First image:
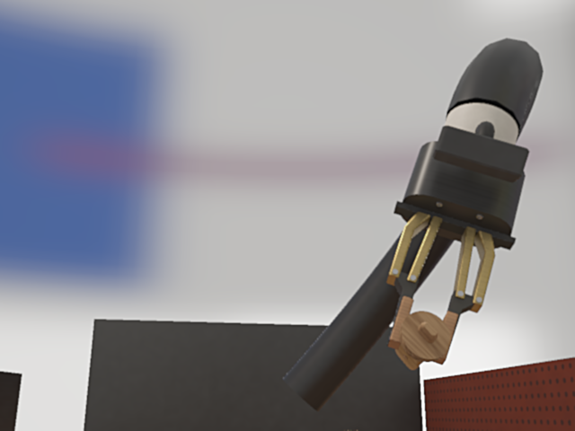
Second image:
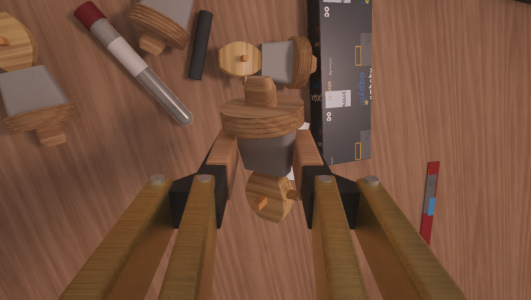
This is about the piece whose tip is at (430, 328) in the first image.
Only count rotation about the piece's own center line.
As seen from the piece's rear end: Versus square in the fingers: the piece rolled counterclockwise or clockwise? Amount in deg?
31° counterclockwise
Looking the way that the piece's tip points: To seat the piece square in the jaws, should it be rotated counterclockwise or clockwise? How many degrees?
31° clockwise
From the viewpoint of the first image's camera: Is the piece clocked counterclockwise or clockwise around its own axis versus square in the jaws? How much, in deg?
31° clockwise
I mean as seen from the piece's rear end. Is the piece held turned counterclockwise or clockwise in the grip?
Counterclockwise
